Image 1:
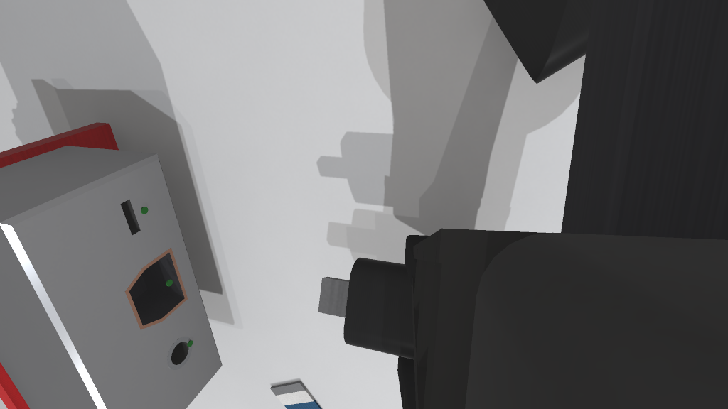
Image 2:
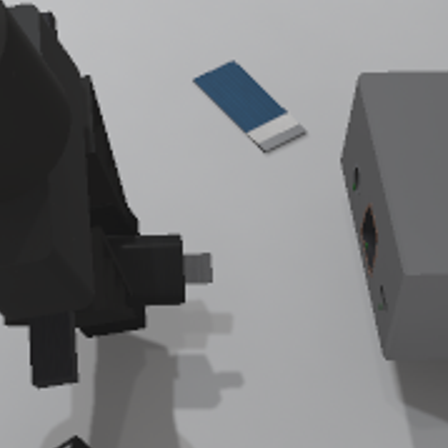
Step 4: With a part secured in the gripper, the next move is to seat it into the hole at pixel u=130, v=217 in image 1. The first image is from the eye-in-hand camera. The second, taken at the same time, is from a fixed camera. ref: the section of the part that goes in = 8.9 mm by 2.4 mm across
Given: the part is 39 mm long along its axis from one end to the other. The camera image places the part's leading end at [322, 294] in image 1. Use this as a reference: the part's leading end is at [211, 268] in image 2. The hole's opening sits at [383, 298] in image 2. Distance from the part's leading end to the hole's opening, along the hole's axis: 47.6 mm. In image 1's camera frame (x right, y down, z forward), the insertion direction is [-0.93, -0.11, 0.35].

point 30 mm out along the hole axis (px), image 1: [226, 233]
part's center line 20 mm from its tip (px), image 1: [396, 308]
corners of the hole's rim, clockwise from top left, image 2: [381, 283], [387, 307], [385, 313], [380, 289]
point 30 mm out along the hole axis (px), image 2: [282, 301]
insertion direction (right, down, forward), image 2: [1.00, -0.03, 0.07]
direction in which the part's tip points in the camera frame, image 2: [1.00, -0.04, 0.07]
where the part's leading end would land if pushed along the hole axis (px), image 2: [366, 263]
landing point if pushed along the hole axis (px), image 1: [178, 264]
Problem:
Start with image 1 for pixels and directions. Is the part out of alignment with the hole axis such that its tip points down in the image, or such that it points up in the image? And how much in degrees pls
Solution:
down, 1 deg
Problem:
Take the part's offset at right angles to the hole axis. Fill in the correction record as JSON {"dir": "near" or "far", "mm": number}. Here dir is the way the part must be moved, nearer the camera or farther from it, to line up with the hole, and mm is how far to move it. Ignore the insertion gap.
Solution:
{"dir": "near", "mm": 20}
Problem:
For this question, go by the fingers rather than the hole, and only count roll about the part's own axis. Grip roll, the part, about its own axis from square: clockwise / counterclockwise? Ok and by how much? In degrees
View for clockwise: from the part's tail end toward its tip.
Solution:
clockwise, 14 deg
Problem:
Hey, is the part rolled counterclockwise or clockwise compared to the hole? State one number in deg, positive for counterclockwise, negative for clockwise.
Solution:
-31
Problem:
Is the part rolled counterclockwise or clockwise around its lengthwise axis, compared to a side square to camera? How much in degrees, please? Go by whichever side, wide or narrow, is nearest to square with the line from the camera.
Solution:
counterclockwise, 12 deg
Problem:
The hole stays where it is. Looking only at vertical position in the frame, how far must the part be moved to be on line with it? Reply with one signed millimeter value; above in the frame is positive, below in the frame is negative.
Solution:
+10 mm
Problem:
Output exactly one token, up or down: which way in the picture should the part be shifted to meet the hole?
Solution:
up
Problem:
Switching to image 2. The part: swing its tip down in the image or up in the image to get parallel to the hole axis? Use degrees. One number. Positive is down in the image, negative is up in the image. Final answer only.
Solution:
+1
